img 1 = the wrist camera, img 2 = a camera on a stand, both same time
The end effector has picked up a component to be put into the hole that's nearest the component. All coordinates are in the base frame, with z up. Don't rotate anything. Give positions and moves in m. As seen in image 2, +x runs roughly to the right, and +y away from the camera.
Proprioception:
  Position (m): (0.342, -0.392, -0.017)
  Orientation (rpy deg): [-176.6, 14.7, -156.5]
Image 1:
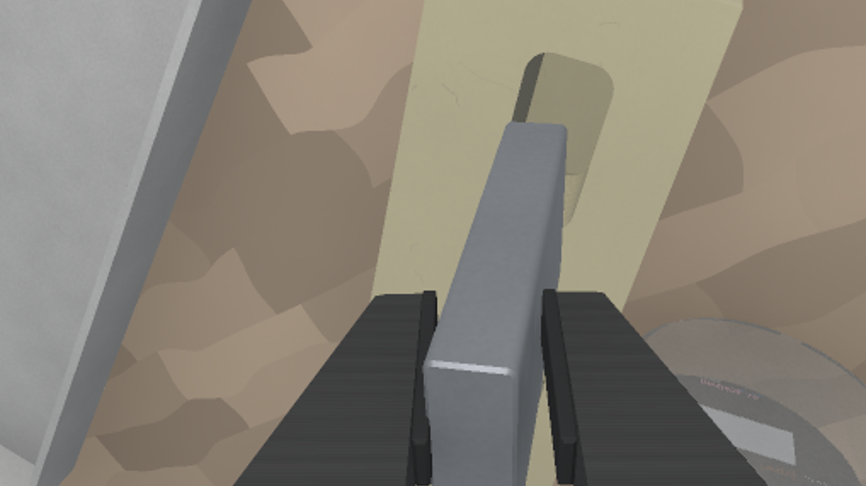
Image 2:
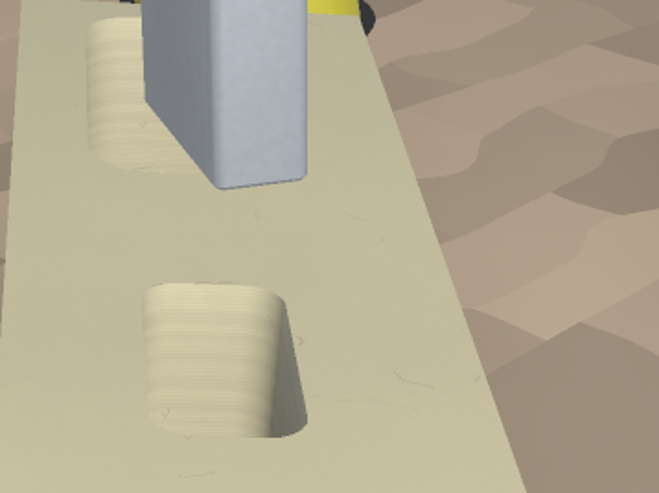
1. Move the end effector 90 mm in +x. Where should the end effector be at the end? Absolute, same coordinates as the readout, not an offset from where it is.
(0.432, -0.392, -0.017)
